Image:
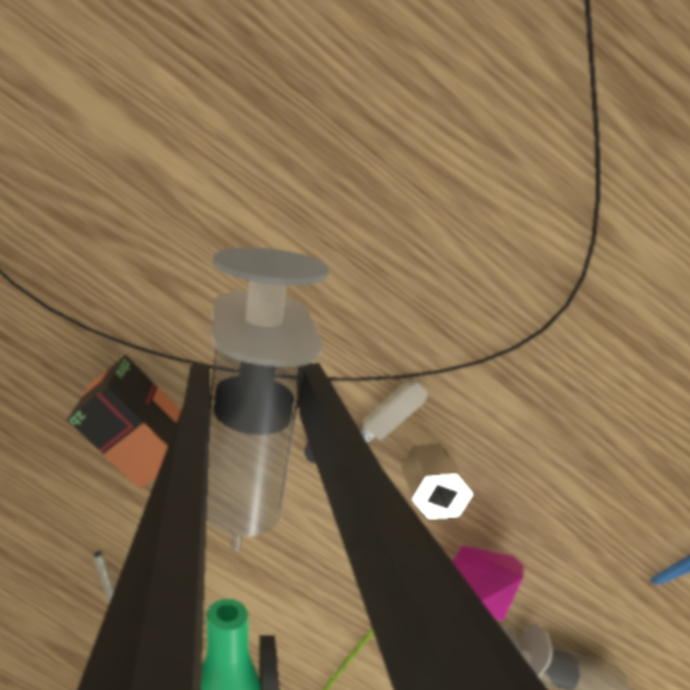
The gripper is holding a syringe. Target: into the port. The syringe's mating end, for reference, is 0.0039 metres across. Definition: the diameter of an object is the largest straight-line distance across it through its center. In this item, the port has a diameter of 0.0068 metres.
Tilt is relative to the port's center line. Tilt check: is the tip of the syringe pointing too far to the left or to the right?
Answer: left

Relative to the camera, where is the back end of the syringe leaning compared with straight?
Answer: Toward the camera

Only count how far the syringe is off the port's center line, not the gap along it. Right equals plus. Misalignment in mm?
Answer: 3 mm
